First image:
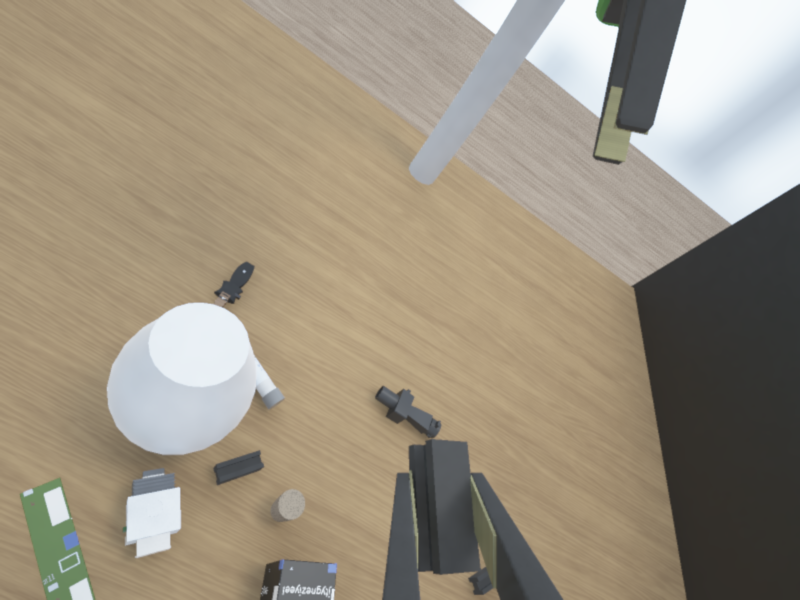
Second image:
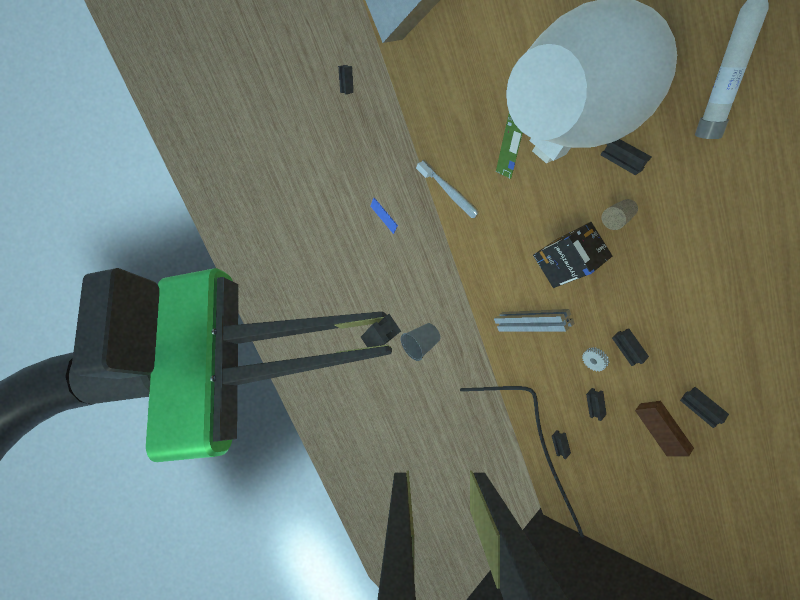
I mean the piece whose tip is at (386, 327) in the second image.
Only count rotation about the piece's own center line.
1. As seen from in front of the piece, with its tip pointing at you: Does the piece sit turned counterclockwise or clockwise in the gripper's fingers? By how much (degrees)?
counterclockwise, 30 degrees
